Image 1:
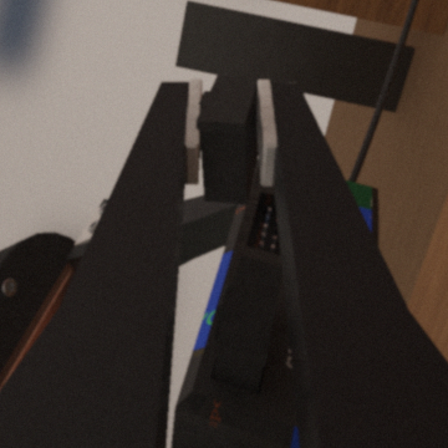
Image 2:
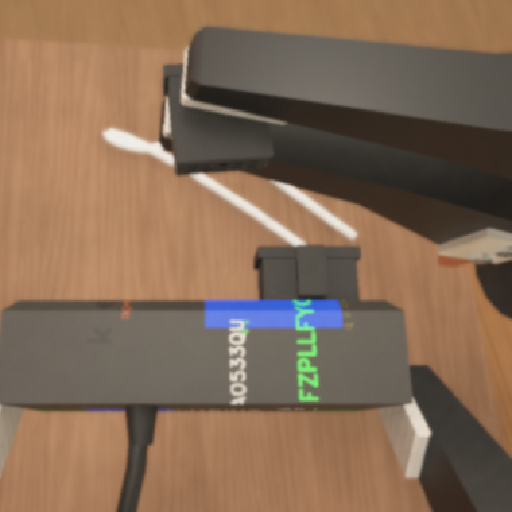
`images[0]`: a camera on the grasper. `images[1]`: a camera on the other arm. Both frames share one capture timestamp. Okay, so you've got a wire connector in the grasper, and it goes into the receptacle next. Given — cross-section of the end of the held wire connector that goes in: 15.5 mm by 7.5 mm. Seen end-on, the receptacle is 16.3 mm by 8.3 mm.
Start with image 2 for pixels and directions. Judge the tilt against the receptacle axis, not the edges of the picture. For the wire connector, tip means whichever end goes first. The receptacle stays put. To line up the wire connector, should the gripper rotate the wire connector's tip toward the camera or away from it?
Rotate the tip 10° toward the camera.
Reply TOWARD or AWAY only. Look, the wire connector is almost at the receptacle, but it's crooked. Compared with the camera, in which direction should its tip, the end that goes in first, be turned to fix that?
TOWARD
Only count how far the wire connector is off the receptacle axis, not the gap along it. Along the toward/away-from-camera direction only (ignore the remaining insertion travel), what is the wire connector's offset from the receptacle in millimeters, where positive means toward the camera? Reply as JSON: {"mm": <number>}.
{"mm": 8.1}
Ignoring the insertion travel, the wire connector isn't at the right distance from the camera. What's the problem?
It's too close to the camera.
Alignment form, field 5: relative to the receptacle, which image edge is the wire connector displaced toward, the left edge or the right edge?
Right edge
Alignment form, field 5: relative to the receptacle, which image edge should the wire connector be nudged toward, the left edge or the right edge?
Left edge
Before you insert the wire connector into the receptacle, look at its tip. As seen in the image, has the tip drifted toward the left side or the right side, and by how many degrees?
The right side, 5 degrees
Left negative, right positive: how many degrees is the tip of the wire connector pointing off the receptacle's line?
5°
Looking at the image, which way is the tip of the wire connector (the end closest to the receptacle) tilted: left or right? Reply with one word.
right
